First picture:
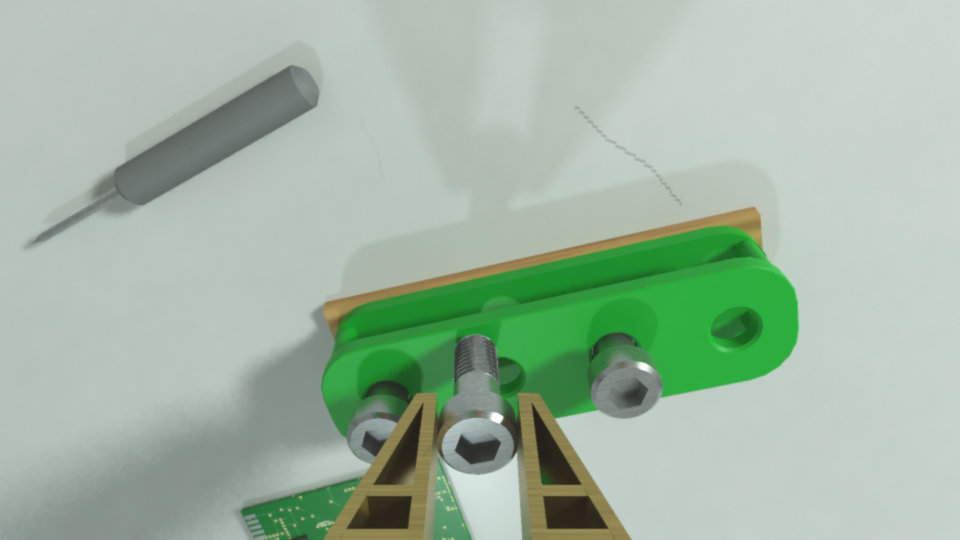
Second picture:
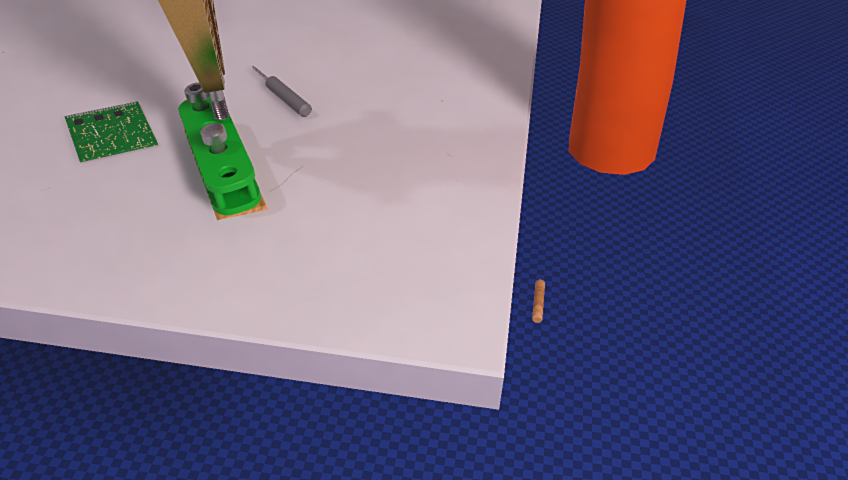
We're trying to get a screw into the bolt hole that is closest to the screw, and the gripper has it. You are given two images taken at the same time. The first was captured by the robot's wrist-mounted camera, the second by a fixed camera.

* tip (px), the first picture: (475, 351)
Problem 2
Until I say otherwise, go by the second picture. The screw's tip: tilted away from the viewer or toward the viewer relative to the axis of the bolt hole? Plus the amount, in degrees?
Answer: away, 1°
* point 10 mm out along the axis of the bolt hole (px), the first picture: (501, 404)
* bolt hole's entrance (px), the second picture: (209, 126)
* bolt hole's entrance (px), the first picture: (499, 378)
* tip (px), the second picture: (222, 116)
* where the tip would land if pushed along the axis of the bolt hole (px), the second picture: (223, 119)
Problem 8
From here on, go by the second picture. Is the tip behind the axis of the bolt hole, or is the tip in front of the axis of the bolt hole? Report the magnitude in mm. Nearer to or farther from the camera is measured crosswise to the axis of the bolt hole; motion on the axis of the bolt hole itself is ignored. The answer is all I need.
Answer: behind, 3.9 mm
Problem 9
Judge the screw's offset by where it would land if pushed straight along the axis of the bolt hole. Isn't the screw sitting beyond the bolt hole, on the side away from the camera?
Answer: Yes
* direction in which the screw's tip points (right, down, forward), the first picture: [-0.01, -0.45, 0.90]
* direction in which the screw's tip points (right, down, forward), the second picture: [0.06, 0.73, 0.68]
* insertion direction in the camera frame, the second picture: [0.08, 0.73, 0.68]
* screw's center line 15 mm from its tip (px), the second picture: (217, 97)
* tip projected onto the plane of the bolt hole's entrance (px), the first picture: (475, 345)
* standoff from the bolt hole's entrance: 2.7 mm
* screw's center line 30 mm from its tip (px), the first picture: (477, 436)
